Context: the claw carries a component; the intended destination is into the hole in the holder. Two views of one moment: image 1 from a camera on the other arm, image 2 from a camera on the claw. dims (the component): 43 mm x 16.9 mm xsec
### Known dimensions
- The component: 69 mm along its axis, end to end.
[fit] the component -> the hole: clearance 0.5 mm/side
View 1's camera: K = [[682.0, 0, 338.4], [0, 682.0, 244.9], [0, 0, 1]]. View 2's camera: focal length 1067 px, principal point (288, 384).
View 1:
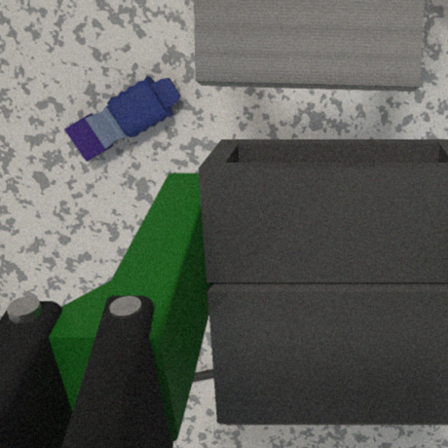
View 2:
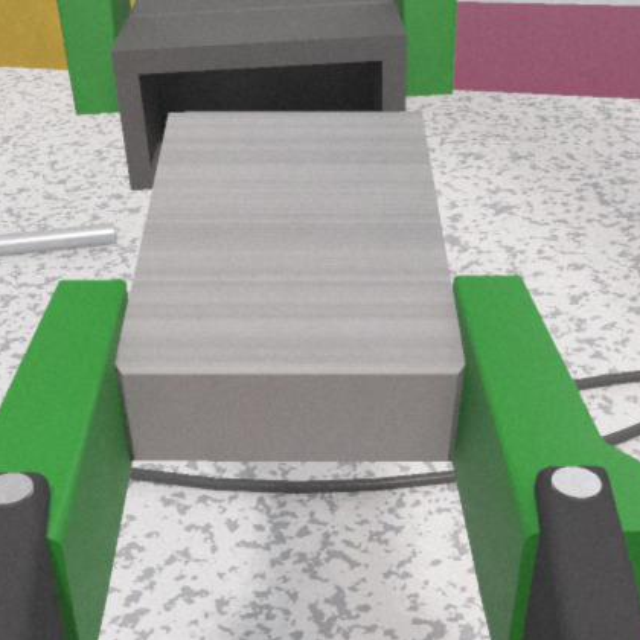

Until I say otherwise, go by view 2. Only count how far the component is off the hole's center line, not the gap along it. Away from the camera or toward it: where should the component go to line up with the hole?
Toward it
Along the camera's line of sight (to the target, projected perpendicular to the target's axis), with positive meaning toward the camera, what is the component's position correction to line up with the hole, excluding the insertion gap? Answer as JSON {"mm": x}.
{"mm": 2.6}
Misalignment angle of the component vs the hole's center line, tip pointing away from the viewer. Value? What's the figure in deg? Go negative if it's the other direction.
-8
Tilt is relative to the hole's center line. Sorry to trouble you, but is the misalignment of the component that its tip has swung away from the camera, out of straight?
No
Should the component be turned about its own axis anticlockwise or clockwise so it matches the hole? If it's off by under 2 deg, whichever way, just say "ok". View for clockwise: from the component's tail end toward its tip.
Anticlockwise
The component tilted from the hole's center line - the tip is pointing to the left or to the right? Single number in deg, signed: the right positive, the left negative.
+1
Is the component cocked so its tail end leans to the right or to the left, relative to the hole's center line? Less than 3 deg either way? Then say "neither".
neither
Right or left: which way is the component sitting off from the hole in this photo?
right
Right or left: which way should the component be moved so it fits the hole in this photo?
left
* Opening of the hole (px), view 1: (338, 152)
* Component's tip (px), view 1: (310, 88)
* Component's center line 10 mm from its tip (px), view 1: (311, 37)
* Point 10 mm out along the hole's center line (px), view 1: (338, 103)
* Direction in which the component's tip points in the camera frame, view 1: [-0.03, 0.98, 0.22]
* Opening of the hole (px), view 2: (263, 115)
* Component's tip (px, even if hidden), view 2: (295, 154)
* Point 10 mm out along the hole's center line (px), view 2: (262, 134)
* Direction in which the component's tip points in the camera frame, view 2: [0.02, -0.66, 0.76]
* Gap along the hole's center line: 12.5 mm
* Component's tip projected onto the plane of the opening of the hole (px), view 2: (295, 129)
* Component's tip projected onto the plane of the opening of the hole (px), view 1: (311, 149)
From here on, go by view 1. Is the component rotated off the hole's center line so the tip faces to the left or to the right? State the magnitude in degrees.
Left, 2 deg
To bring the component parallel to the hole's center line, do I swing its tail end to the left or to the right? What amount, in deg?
Left, 2 deg
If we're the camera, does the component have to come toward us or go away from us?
toward us
